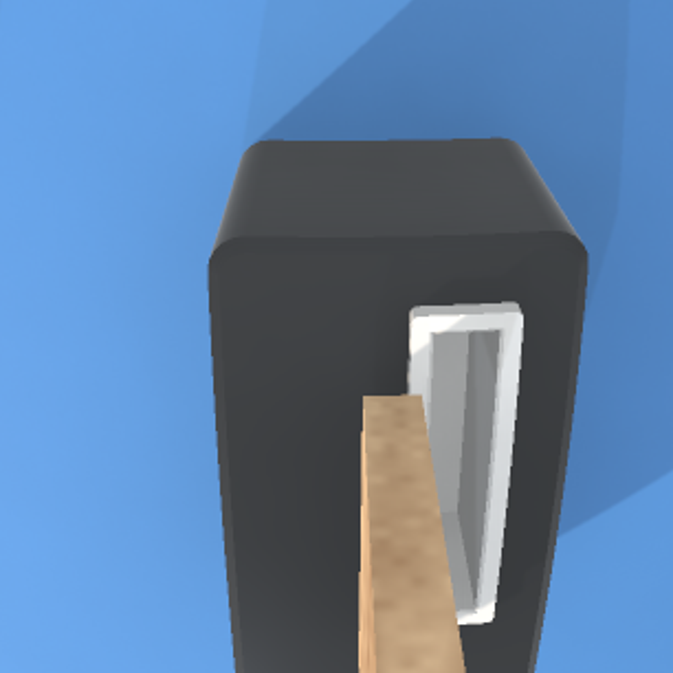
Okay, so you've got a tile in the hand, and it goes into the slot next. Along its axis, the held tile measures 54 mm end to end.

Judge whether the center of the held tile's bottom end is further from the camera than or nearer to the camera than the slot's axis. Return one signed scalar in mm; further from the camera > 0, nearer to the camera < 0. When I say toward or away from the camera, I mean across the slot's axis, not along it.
5
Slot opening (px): [457, 490]
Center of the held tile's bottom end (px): [387, 538]
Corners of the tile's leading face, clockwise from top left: [362, 395], [421, 393], [408, 650], [358, 651]
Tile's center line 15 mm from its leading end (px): [394, 625]
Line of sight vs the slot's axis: 39 degrees
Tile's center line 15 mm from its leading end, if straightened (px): [394, 625]
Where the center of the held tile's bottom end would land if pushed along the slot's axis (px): [387, 532]
